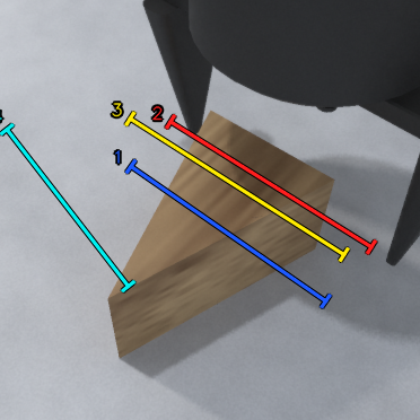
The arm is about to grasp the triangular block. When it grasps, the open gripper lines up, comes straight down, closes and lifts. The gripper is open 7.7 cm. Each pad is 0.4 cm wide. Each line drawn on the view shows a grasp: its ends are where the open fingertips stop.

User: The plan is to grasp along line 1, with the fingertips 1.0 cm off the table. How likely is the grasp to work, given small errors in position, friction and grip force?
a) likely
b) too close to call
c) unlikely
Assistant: a
